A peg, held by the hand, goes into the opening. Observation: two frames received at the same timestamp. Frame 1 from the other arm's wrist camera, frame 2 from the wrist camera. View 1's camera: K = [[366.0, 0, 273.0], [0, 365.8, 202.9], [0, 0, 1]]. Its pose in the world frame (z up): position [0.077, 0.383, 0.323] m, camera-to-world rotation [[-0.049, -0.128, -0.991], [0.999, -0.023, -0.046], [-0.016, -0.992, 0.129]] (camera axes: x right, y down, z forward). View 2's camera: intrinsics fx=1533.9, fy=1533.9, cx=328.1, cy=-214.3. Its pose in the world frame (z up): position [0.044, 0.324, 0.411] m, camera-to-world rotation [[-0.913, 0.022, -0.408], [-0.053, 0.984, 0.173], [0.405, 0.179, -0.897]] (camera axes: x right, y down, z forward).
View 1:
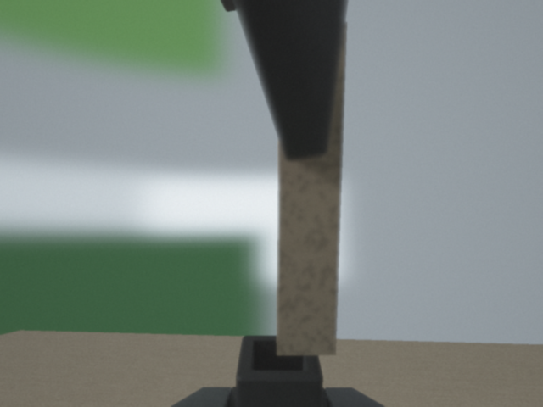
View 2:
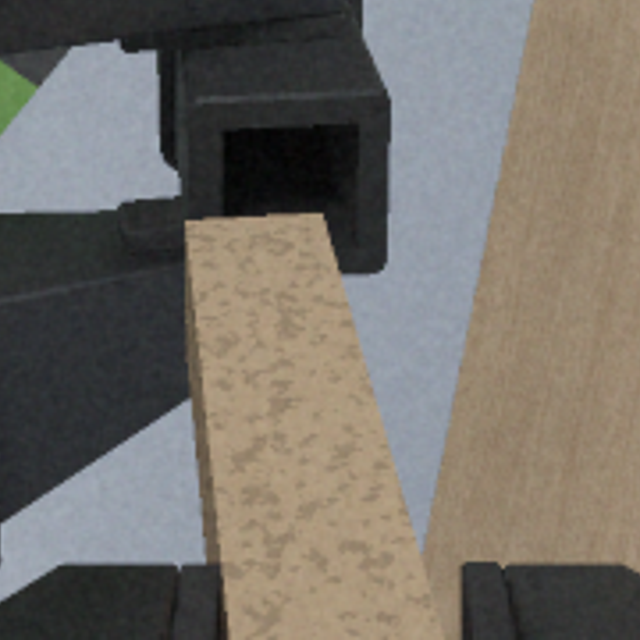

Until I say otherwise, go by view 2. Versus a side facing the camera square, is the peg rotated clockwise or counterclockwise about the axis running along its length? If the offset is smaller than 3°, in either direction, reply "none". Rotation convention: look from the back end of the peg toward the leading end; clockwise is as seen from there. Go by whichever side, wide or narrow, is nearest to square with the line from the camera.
Clockwise

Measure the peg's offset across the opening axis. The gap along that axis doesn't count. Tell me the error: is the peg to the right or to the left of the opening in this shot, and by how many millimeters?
To the left, 4.4 millimeters

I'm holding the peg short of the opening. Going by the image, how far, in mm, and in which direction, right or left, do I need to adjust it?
4.4 mm, right

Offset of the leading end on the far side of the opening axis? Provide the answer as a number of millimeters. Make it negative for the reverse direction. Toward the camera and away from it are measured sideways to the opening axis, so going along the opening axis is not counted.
4.2

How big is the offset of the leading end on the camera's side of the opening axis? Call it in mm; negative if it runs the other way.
-4.2

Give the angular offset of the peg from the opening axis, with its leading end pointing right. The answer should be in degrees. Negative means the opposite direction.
0
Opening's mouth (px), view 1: (278, 354)
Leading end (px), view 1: (303, 340)
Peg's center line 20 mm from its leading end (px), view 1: (305, 243)
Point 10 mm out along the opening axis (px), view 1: (279, 310)
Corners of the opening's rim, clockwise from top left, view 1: (253, 340), (303, 340), (308, 370), (250, 370)
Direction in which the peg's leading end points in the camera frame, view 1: [-0.01, 0.99, 0.14]
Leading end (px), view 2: (253, 279)
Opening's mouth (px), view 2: (290, 190)
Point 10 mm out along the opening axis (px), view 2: (305, 250)
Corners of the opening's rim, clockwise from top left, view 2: (221, 129), (359, 123), (356, 248), (221, 256)
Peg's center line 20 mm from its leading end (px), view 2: (281, 433)
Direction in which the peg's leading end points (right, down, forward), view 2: [-0.14, -0.21, 0.97]
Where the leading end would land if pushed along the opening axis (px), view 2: (248, 246)
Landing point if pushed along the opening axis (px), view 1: (303, 364)
